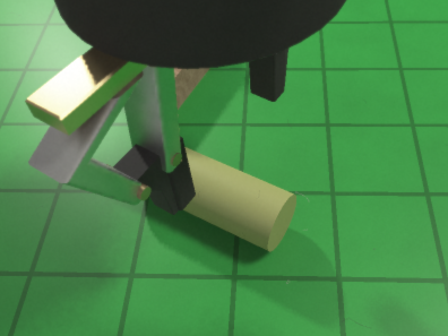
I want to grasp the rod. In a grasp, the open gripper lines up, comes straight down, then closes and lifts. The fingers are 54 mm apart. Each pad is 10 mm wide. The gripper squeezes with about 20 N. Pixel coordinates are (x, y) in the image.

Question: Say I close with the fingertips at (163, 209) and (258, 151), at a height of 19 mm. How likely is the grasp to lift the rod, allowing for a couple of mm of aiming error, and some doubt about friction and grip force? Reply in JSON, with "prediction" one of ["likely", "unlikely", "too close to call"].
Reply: {"prediction": "unlikely"}
